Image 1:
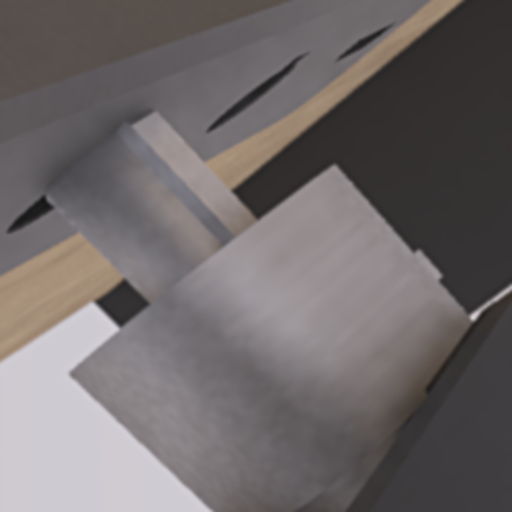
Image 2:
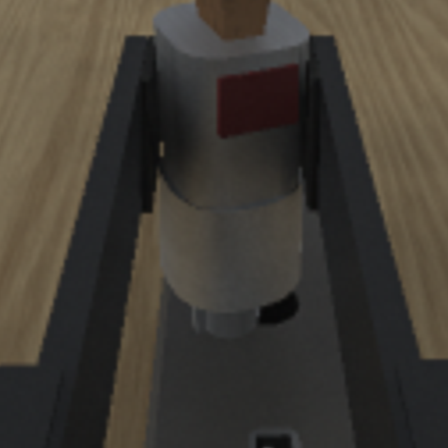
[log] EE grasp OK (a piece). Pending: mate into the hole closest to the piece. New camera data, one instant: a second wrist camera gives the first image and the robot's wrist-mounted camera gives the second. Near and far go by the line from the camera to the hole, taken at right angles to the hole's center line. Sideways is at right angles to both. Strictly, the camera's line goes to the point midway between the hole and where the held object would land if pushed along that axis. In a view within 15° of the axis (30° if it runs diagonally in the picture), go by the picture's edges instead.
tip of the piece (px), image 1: [98, 153]
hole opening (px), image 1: [71, 186]
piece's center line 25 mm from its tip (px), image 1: [352, 417]
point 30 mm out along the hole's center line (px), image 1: [357, 478]
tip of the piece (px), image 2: [229, 319]
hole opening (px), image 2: [266, 302]
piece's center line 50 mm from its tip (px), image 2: [229, 24]
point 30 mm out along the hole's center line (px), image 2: [267, 133]
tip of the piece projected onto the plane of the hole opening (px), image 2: [229, 320]
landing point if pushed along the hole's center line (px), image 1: [97, 152]

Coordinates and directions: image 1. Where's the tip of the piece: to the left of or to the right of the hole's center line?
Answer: right

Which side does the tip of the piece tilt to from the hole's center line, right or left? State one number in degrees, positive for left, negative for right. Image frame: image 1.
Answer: 0

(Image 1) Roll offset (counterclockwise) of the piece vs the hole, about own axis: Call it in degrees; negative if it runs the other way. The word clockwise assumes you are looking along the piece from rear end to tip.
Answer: 22

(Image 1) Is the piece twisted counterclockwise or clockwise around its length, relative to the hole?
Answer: counterclockwise

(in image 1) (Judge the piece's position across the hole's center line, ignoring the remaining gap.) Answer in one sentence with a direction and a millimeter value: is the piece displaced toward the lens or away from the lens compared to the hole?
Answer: It is displaced 7 mm toward the lens.

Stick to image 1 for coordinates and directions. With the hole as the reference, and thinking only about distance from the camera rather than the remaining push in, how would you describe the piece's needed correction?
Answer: Further from the camera
